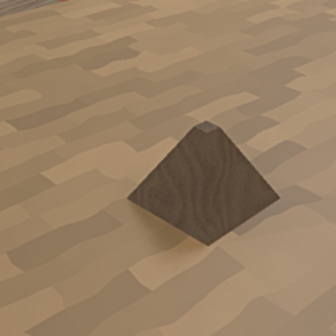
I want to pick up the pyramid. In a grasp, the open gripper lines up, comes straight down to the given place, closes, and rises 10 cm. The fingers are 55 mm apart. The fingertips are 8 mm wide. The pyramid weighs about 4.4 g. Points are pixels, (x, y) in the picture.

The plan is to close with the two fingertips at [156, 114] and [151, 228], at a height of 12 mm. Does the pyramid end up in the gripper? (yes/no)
no
